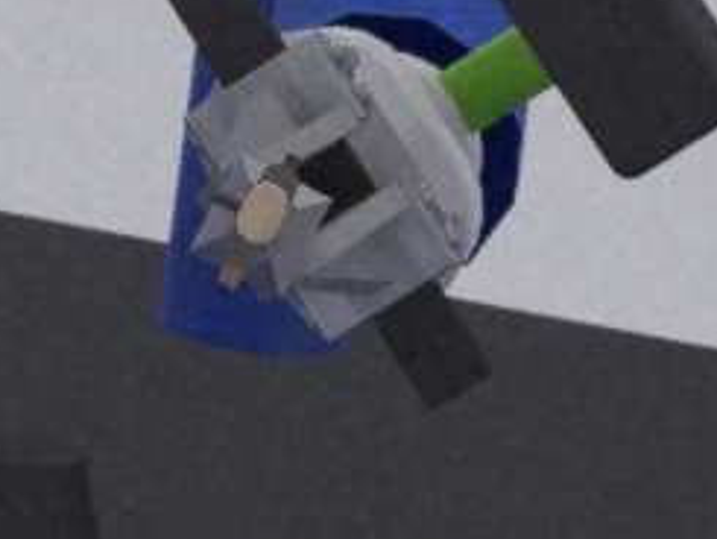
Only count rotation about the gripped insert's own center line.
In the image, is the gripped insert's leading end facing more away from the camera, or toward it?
toward
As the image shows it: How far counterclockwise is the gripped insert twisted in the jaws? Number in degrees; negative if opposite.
30
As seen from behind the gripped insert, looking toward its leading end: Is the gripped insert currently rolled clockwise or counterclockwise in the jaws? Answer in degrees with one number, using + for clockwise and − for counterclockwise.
30
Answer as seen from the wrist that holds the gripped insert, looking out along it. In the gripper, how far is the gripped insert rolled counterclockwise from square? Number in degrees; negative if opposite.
-30
